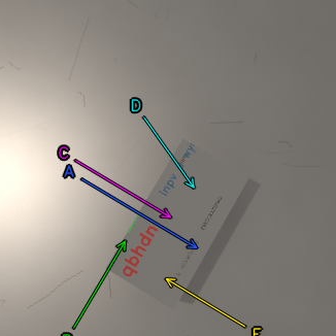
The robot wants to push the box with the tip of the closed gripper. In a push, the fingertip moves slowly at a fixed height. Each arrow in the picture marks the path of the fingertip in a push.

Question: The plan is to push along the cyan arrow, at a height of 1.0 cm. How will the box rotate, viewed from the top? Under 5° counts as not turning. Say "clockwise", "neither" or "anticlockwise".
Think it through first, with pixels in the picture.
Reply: The push goes from (143, 117) to (193, 187).
In the picture, it goes mostly down.
The center of mass is at (177, 221).
The push's line passes right of the center of mass.
Pushing down, right of the center of mass, turns it clockwise.
Answer: clockwise
